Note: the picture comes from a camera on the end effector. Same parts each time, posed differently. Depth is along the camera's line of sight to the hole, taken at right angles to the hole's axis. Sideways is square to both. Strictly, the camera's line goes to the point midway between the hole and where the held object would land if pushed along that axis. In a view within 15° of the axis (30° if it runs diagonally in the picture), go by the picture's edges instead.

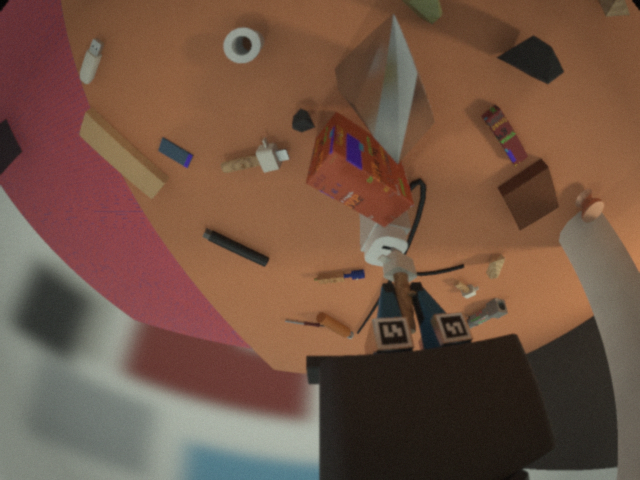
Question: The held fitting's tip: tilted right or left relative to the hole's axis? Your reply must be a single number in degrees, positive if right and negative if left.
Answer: -2.5
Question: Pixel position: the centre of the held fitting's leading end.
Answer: (396, 249)
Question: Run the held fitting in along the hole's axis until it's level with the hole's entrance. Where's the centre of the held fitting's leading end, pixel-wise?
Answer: (395, 240)
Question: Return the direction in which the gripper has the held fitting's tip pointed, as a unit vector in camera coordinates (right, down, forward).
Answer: [0.06, -0.76, 0.65]

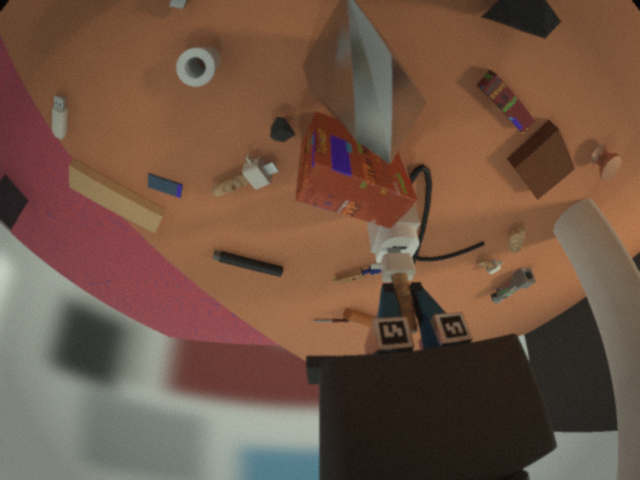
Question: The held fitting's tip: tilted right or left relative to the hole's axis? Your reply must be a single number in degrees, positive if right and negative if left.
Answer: -1.3
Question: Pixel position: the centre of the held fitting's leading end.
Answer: (393, 248)
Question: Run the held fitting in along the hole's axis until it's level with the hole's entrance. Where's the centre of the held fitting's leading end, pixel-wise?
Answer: (393, 248)
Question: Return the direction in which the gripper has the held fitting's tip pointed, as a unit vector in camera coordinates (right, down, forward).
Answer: [0.00, -0.79, 0.61]

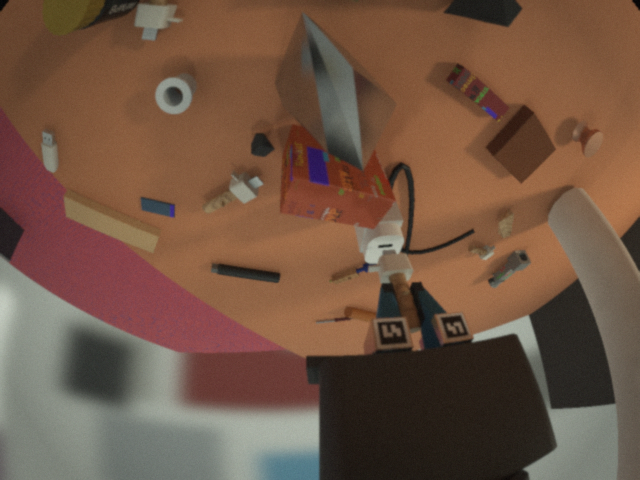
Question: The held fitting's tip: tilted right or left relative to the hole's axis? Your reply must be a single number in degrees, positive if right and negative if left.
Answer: -2.5
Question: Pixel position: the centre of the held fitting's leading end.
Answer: (388, 250)
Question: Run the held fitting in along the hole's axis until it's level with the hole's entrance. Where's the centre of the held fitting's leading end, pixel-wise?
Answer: (386, 242)
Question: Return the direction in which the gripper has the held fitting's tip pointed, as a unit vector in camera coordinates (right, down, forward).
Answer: [-0.08, -0.74, 0.67]

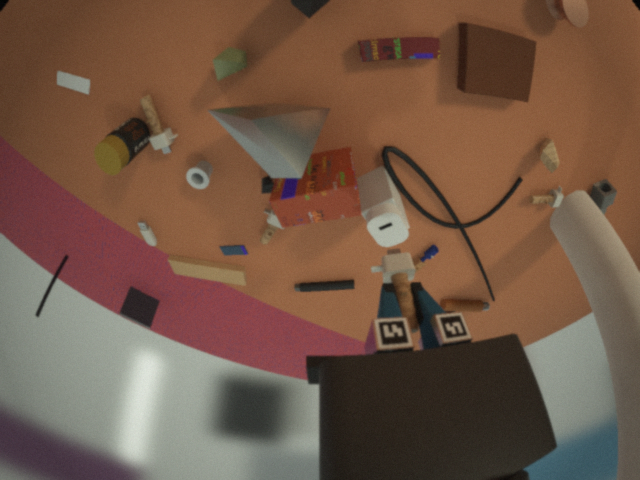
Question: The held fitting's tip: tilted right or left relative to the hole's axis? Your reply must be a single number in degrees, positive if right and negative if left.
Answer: -1.5
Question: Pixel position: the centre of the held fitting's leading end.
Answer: (393, 250)
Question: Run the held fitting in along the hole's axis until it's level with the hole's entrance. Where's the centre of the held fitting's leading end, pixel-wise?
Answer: (388, 225)
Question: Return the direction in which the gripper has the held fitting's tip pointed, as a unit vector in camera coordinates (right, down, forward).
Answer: [0.01, -0.76, 0.65]

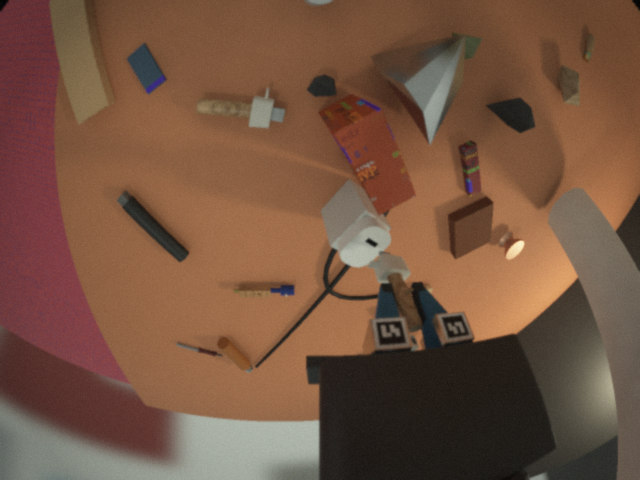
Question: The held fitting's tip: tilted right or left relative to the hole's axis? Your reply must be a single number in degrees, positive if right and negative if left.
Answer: 1.1
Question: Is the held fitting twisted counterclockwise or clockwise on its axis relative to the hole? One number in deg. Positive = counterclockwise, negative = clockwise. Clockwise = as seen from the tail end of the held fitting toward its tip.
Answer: 15.9
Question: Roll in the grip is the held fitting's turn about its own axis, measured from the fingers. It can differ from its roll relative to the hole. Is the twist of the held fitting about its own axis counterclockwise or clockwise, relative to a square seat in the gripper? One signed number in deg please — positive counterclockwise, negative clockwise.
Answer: -23.4
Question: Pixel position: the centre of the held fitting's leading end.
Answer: (384, 252)
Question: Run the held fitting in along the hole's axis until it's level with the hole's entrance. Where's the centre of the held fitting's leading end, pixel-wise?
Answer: (381, 247)
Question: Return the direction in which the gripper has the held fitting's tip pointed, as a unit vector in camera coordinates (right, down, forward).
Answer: [-0.14, -0.69, 0.70]

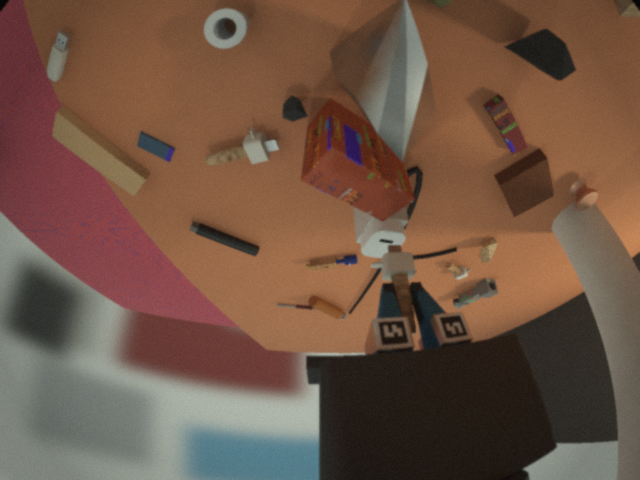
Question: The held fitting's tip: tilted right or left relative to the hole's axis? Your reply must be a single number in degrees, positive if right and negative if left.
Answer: -1.8
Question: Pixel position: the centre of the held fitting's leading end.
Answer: (394, 245)
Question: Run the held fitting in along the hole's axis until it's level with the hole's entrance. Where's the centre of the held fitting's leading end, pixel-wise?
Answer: (392, 234)
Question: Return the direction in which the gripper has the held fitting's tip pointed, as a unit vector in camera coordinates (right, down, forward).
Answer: [-0.01, -0.86, 0.52]

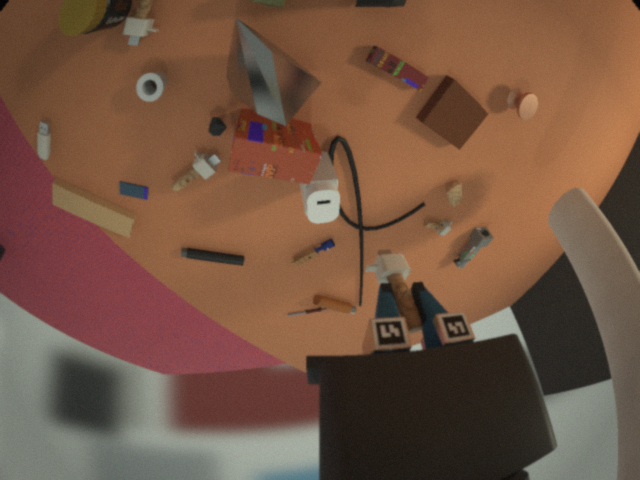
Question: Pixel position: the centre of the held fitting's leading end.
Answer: (383, 250)
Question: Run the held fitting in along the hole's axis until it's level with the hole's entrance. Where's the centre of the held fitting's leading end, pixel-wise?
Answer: (360, 196)
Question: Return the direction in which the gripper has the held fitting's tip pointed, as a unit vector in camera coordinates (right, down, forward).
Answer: [-0.17, -0.74, 0.65]

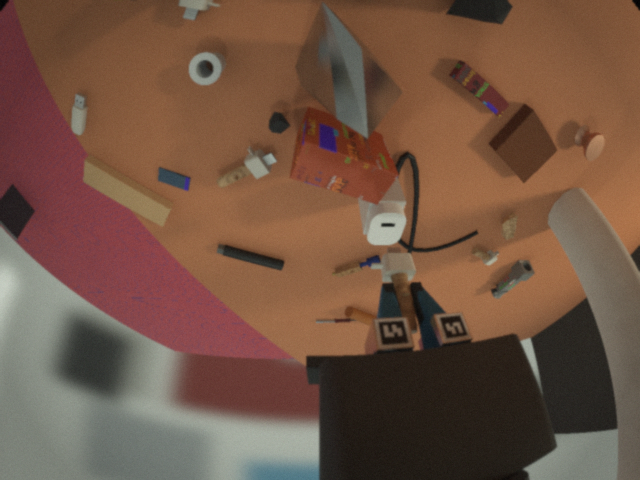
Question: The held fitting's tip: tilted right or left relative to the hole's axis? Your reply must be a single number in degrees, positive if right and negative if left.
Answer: 0.0
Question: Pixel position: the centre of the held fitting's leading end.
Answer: (393, 248)
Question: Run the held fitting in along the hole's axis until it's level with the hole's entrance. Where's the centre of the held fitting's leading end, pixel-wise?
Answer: (388, 225)
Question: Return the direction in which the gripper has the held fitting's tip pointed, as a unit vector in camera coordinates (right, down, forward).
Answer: [0.00, -0.79, 0.61]
